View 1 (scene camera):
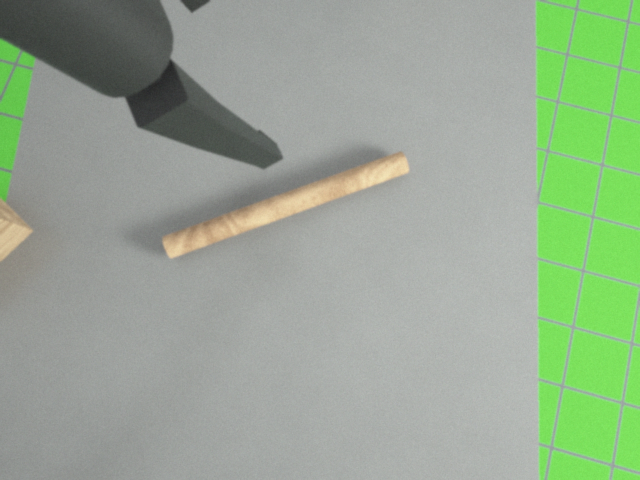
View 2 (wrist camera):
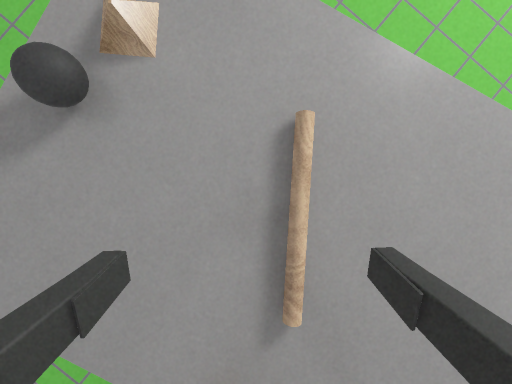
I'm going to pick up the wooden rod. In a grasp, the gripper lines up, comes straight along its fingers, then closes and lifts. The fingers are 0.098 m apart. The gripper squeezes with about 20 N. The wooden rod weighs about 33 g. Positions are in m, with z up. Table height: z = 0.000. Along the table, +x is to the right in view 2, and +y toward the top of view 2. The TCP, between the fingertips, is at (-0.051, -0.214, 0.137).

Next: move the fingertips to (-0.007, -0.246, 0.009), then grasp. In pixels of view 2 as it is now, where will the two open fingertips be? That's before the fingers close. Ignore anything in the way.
(245, 255) and (344, 253)

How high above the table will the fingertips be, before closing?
0.009 m

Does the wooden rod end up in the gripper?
Yes.
